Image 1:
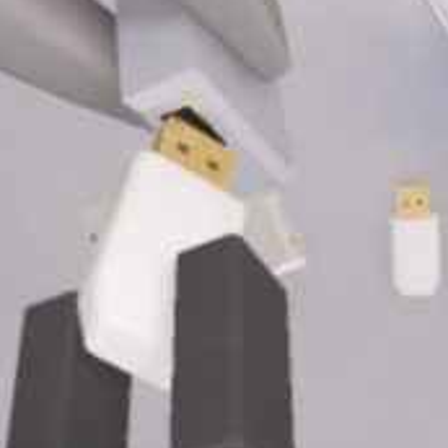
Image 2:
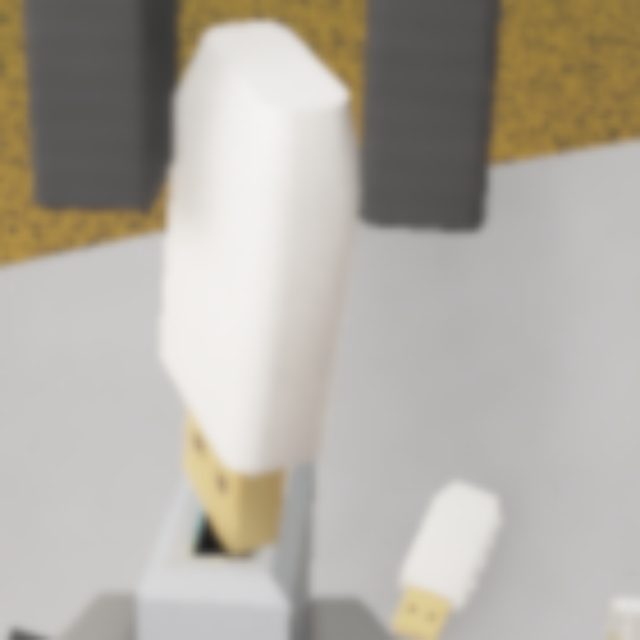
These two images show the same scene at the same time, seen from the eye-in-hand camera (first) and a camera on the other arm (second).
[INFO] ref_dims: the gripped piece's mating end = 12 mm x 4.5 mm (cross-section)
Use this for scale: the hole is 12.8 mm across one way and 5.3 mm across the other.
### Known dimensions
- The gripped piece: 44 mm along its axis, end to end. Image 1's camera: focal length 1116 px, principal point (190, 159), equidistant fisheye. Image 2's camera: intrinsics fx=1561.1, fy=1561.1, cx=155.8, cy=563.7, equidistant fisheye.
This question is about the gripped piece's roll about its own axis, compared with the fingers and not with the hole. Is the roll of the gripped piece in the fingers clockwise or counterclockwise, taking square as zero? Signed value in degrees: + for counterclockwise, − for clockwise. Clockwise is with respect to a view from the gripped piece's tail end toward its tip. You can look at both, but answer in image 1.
29
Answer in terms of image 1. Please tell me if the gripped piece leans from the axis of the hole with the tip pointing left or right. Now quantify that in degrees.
14 deg right
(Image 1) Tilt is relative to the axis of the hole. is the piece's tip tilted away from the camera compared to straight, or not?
yes
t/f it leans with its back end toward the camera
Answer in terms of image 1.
true
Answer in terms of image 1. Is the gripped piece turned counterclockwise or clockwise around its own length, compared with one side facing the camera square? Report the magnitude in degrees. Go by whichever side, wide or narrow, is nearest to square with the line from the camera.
20 deg clockwise
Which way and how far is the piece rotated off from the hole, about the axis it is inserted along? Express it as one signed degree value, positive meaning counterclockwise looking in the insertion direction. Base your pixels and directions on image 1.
+29°
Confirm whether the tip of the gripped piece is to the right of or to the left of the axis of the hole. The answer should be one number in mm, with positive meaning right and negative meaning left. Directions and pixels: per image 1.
0
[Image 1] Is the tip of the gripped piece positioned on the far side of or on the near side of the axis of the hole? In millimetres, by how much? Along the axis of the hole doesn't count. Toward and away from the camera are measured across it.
0 mm
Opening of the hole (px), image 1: (194, 131)
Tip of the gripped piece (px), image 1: (196, 142)
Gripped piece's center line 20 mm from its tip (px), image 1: (172, 230)
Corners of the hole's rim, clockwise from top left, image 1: (158, 116), (188, 103), (229, 145), (200, 157)
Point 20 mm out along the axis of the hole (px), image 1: (207, 239)
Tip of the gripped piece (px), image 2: (229, 506)
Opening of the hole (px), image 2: (228, 528)
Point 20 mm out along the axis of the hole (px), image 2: (231, 313)
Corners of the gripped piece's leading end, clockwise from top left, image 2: (181, 467), (227, 458), (278, 546), (230, 557)
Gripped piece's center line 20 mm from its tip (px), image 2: (248, 325)
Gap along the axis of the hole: 2 mm
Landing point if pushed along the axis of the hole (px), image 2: (228, 528)
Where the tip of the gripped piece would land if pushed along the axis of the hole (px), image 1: (195, 131)
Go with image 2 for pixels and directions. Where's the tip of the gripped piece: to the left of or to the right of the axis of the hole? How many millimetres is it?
0 mm
